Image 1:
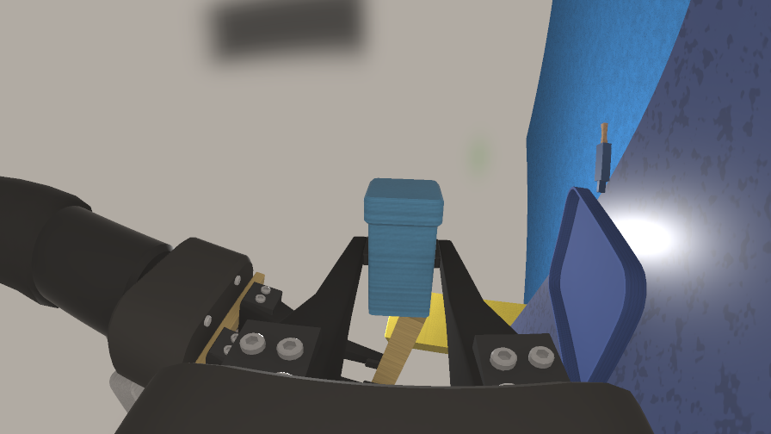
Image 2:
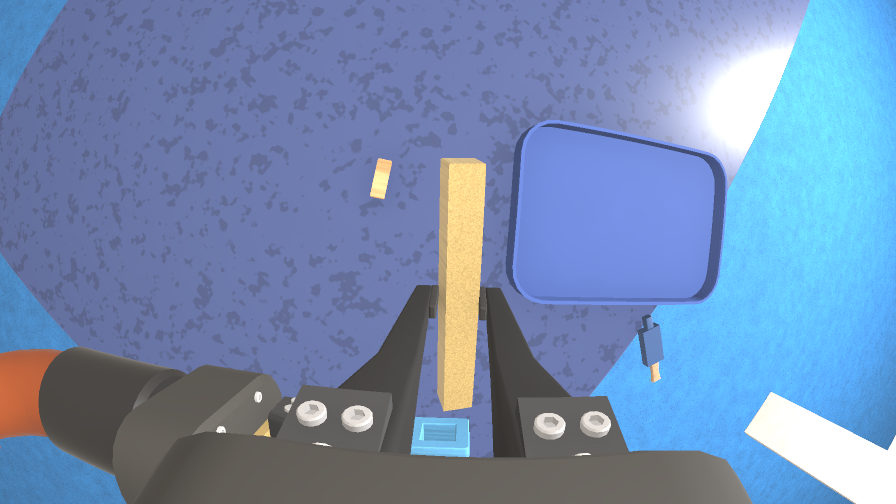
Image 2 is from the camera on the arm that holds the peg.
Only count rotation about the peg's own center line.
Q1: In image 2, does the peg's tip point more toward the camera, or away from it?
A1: away

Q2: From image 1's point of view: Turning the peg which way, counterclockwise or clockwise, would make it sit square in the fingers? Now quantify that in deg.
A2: counterclockwise, 16 degrees

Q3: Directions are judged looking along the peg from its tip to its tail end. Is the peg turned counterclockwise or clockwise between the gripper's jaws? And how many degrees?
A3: clockwise, 16 degrees

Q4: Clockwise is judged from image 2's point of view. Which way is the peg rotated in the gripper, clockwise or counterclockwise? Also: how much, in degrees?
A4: counterclockwise, 16 degrees
